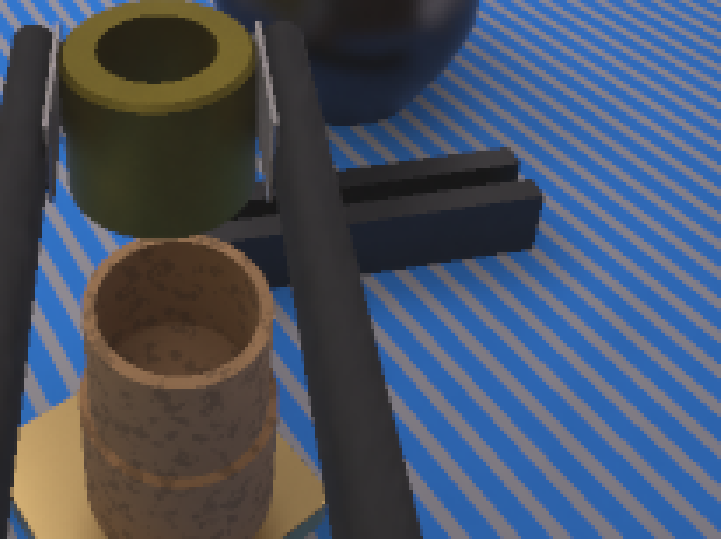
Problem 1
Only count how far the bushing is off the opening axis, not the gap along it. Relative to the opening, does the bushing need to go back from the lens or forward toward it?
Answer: Back from the lens, 9.7 mm.
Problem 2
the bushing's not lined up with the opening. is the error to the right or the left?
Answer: to the left
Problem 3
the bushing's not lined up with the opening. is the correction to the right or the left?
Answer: to the right
